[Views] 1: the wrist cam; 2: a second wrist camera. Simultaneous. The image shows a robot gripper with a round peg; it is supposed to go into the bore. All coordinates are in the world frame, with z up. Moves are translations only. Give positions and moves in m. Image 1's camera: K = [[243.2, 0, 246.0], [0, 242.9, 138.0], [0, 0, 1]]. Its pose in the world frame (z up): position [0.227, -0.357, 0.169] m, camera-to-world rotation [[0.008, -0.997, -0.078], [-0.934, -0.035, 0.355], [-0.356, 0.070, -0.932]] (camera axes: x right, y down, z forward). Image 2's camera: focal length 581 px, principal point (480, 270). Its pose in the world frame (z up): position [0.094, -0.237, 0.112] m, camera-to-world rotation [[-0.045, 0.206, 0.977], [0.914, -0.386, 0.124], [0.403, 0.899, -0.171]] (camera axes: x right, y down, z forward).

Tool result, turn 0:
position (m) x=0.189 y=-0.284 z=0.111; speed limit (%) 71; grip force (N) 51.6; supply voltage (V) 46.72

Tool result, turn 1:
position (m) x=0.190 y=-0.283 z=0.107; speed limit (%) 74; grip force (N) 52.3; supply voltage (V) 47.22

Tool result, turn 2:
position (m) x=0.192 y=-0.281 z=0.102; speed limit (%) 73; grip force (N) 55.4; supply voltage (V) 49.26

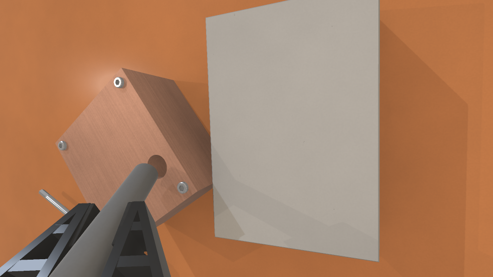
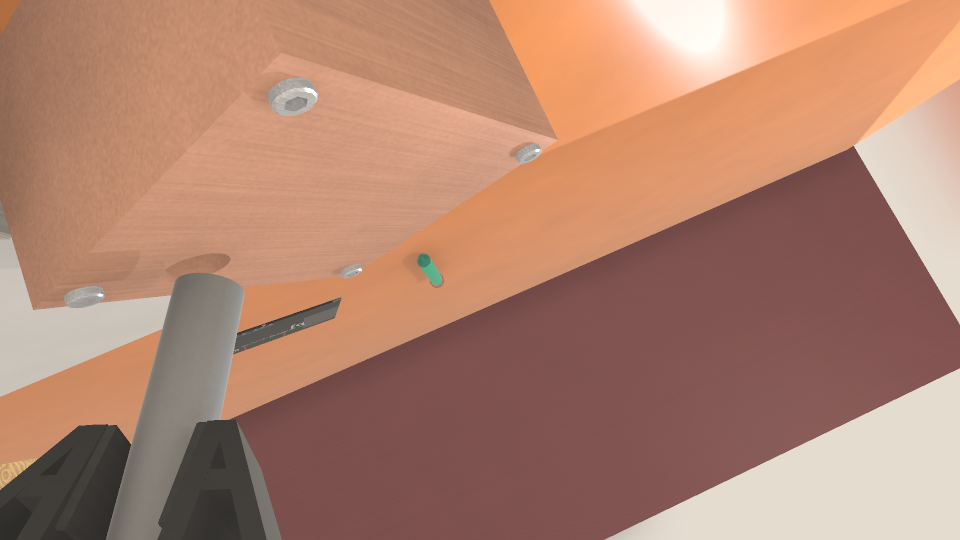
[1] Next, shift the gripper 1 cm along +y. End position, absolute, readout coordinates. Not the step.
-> x=0.192 y=-0.271 z=0.102

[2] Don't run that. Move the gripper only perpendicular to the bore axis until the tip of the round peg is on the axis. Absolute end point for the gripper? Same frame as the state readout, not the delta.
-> x=0.195 y=-0.283 z=0.102
